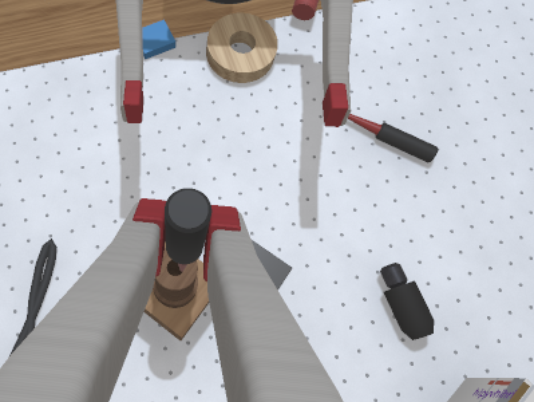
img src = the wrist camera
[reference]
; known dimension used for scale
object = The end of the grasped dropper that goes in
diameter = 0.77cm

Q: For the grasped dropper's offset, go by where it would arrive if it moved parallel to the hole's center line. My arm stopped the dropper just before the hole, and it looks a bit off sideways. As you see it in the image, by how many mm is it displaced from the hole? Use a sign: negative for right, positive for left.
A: -2 mm

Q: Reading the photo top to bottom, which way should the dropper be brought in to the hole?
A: Toward the top

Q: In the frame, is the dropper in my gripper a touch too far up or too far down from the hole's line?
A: down
